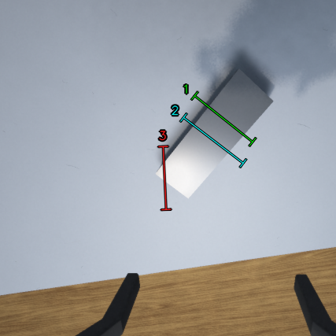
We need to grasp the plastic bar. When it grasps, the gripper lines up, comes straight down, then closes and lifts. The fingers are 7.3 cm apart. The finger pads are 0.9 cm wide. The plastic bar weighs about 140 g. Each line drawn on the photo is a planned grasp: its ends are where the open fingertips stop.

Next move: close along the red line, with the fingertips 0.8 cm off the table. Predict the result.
A finger catches its edge, and pushes it aside.
